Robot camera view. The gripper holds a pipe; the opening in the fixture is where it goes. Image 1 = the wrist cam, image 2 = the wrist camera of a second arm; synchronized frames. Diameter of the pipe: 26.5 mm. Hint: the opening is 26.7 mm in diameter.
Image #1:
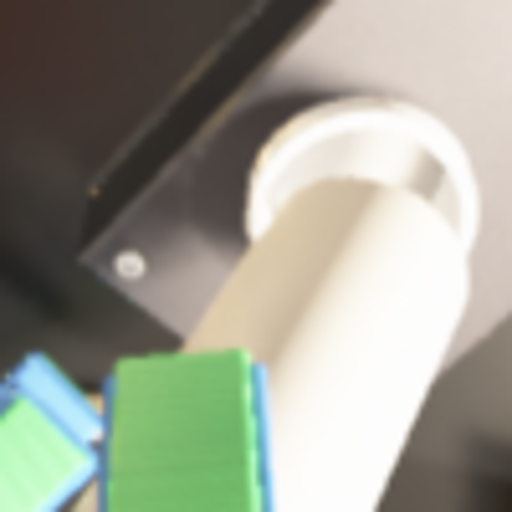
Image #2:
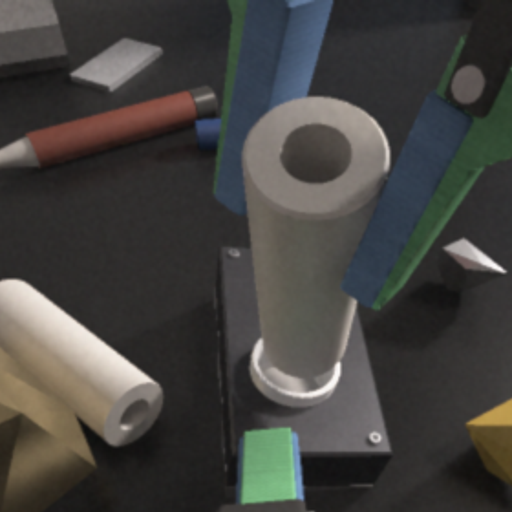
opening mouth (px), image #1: [362, 220]
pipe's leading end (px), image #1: [362, 268]
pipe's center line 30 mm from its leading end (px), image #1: [285, 408]
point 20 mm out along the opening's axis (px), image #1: [373, 294]
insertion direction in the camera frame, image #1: [0.02, -0.56, 0.83]
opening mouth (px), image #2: [296, 361]
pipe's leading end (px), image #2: [304, 339]
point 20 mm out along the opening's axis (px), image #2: [309, 318]
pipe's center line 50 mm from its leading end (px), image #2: [310, 243]
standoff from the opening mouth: 12 mm
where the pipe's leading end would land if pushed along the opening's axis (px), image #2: [297, 363]
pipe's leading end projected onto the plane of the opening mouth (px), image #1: [356, 226]
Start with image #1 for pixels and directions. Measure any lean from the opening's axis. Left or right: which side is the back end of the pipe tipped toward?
Left
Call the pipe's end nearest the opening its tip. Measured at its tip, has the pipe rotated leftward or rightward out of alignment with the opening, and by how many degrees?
Rightward, 21°
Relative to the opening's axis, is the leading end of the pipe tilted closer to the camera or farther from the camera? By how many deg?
closer, 1°
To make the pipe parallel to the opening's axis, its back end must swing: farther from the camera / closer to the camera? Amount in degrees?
closer, 1°
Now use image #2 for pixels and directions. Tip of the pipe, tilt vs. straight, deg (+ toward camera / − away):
-20°
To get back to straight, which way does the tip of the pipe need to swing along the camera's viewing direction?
Toward the camera
